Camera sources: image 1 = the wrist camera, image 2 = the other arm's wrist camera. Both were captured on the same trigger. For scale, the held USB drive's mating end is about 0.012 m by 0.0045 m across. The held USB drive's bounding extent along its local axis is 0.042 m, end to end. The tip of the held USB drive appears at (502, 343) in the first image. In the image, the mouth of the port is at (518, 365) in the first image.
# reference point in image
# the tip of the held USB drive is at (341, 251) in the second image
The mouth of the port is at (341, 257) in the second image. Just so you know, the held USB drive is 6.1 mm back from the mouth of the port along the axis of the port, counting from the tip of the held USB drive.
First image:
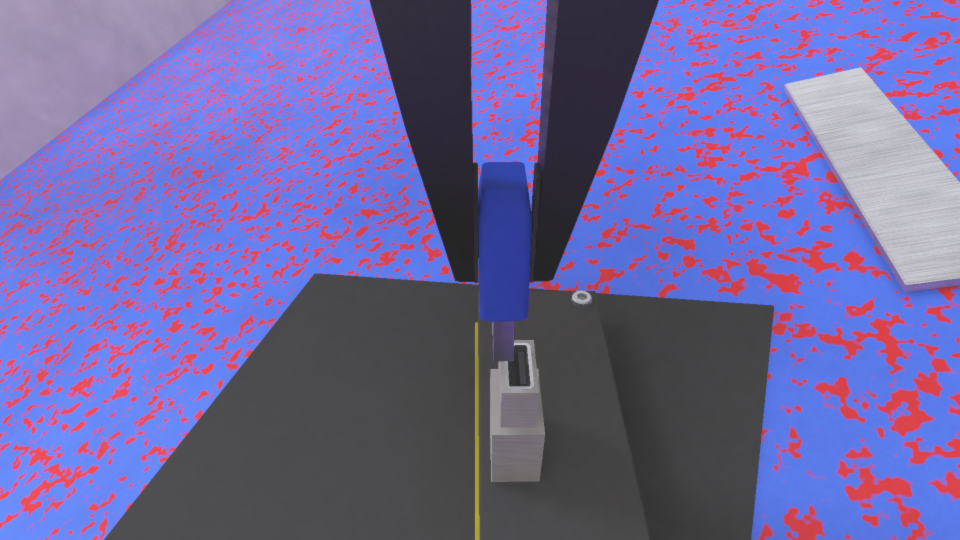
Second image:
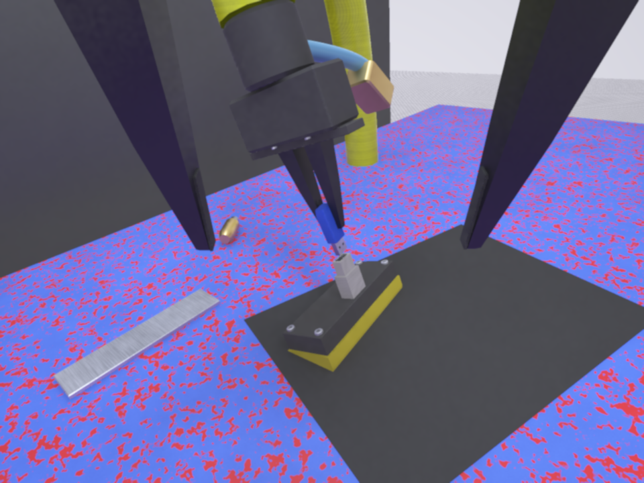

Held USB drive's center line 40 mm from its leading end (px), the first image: (504, 183)
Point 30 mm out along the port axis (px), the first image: (524, 266)
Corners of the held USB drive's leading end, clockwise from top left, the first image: (491, 326), (511, 326), (513, 361), (493, 362)
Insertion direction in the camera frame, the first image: [0.00, 0.76, 0.65]
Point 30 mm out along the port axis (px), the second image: (329, 224)
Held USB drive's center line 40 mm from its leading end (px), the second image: (323, 208)
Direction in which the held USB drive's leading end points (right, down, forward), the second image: [0.38, 0.84, 0.39]
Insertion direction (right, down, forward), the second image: [0.33, 0.89, 0.32]
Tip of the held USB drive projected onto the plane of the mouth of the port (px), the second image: (344, 258)
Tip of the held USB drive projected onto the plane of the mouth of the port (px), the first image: (501, 361)
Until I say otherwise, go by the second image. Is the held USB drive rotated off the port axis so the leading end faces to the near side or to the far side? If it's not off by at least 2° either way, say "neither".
Far side
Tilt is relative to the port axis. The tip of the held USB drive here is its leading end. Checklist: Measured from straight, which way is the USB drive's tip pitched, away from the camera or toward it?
The tip is pitched 5° away from the camera.
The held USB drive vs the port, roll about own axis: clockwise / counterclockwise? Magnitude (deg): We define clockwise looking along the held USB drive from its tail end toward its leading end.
0°
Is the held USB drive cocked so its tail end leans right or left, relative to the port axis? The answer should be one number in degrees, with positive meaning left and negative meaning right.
+3
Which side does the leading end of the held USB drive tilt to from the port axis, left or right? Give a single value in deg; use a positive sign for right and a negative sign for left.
+3
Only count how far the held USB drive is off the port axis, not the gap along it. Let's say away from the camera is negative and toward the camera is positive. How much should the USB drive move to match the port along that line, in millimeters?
-3 mm
